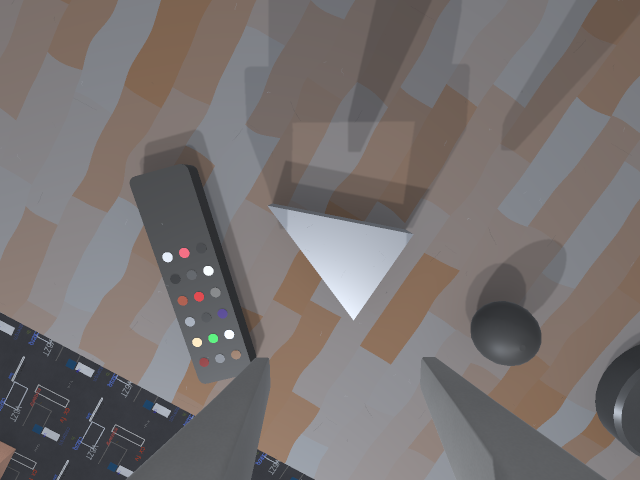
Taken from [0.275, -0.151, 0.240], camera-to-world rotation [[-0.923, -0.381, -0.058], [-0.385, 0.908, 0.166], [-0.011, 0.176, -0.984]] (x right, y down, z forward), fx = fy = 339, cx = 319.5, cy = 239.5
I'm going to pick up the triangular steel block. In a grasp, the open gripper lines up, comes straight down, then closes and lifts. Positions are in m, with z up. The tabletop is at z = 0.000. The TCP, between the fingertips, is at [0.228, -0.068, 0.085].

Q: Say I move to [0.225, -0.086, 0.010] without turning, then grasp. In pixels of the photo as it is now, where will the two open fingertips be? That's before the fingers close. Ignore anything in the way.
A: [298, 293] and [404, 292]

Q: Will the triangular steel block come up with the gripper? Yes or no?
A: No

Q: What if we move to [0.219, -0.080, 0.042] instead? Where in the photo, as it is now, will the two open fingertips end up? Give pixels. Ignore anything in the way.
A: [301, 323] and [422, 322]

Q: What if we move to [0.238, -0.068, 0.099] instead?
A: [244, 381] and [408, 381]

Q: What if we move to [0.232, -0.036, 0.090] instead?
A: [238, 428] and [388, 428]

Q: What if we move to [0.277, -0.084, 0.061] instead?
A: [206, 291] and [341, 290]

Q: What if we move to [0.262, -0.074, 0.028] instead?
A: [237, 297] and [352, 297]

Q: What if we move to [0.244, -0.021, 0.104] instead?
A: [195, 469] and [357, 469]

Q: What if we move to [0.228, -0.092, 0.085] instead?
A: [287, 330] and [442, 329]
